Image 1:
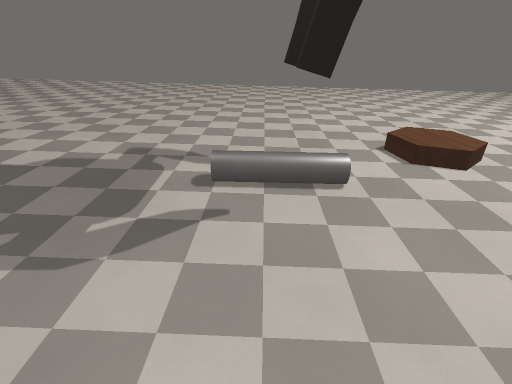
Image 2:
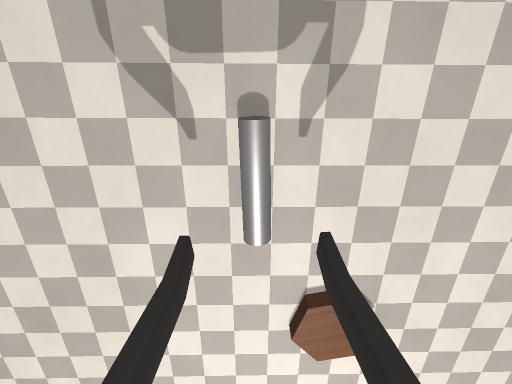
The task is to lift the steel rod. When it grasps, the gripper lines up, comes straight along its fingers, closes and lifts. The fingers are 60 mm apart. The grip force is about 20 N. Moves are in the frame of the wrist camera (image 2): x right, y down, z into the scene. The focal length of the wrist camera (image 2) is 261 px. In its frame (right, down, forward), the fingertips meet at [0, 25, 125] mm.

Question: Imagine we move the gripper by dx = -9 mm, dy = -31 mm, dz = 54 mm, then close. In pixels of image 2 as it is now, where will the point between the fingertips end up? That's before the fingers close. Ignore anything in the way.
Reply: [242, 184]

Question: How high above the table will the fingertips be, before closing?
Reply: 7 mm

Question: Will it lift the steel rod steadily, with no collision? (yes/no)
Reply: yes

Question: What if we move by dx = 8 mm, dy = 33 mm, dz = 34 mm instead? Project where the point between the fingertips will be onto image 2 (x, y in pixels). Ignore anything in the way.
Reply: [268, 287]

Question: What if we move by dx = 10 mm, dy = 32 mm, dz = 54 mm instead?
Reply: [269, 276]

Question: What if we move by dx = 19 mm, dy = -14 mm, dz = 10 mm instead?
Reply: [292, 213]

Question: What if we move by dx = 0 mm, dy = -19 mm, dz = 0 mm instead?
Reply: [255, 206]

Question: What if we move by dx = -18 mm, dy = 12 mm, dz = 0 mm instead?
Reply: [217, 270]

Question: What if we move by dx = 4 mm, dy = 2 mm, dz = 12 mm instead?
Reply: [262, 245]
